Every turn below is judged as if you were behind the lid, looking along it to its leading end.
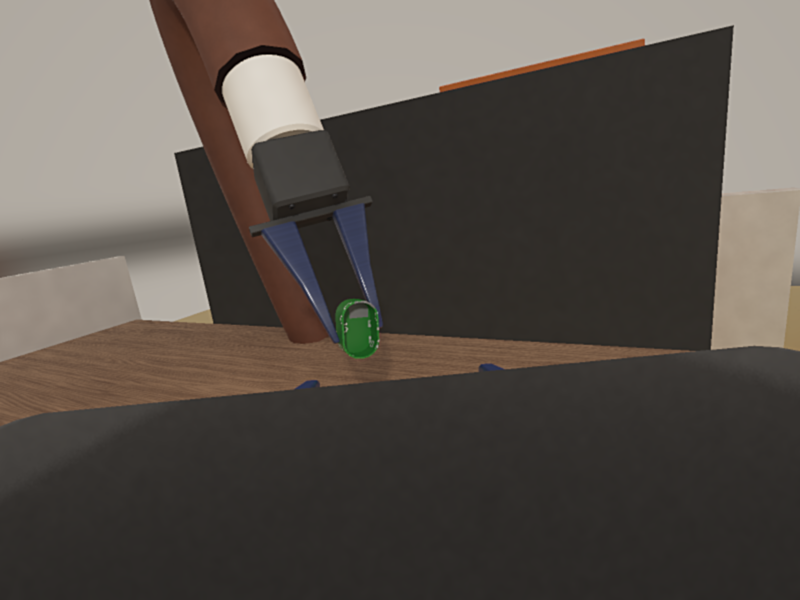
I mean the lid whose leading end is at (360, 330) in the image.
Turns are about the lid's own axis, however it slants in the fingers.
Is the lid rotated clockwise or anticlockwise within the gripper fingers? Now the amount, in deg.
anticlockwise, 14°

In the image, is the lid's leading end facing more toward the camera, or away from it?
toward
